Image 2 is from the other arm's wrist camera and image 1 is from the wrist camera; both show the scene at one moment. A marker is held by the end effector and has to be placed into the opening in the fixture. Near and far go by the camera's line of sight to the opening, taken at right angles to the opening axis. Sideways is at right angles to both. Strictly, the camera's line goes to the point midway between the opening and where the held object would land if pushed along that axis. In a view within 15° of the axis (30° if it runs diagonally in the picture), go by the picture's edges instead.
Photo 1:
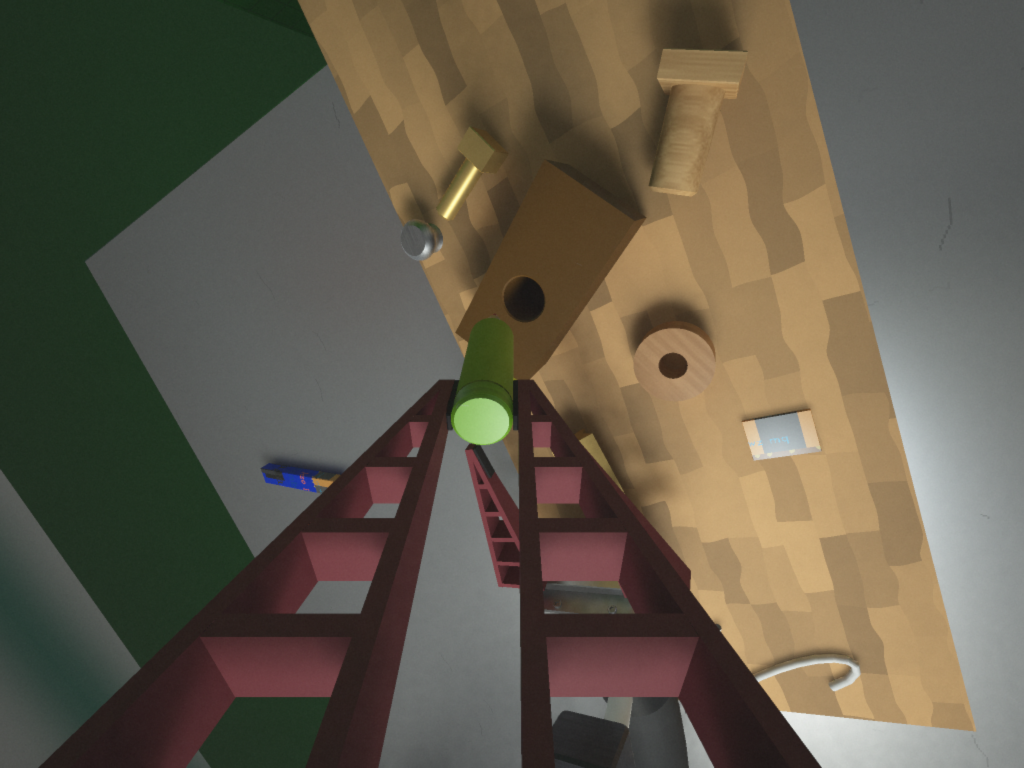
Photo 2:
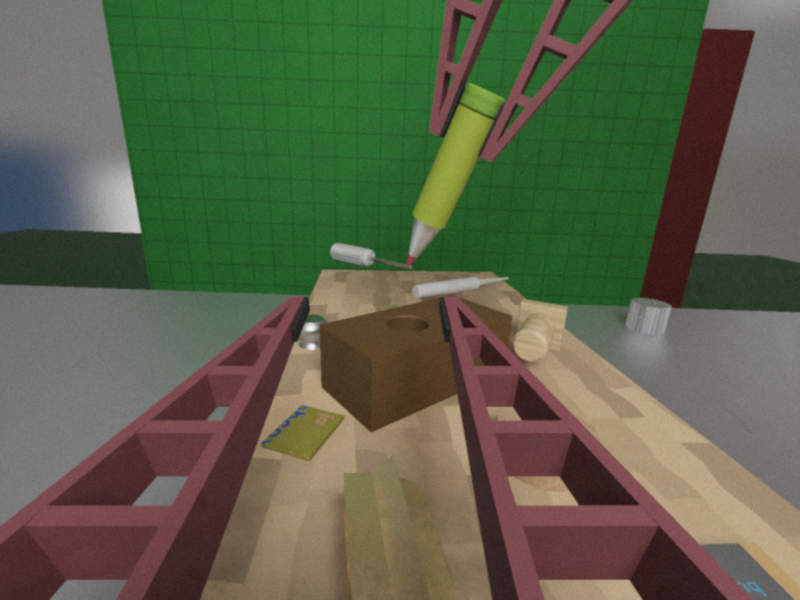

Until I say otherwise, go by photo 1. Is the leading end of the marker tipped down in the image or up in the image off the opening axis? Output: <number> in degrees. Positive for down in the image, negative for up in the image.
-16

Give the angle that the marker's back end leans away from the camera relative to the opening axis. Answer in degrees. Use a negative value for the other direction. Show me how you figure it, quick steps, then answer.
Leading end at (494, 315)
50 mm back along its center line: (488, 364)
If it were straight, that would be at (432, 348)
The difference has a component of 34.1 px toward the camera
At about 2.33 px/mm, that's 34.1 / 2.33 = 14.6 mm
Its back end leans asin(14.6 / 50) = 17° that way, so its leading end points away from the camera
=> -17

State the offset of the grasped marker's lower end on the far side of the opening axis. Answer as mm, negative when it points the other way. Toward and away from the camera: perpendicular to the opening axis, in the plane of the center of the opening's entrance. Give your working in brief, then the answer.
Photo 1: leading end at (494, 315), opening at (523, 299)
Photo 2: leading end at (408, 265), opening at (407, 322)
Let g be the gap along the axis, d the offset away from photo 1's camera, and s the offset downward in photo 1
s ≈ 0.4 mm
In photo 1 it looks 14.6 mm out along the axis: 0.43 g + 0.9 d = 14.6
In photo 2 it looks 29.7 mm out along the axis: 0.93 g - 0.07 d - 0.36 s = 29.7
Solving: g = 32.2 mm, d = 0.9 mm
=> 0.9
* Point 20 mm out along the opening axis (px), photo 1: (507, 307)
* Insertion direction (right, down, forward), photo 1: [0.40, -0.36, 0.84]
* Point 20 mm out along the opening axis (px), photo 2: (409, 287)
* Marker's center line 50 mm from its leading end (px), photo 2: (449, 173)
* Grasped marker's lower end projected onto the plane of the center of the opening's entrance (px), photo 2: (405, 323)
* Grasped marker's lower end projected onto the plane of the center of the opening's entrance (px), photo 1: (521, 300)
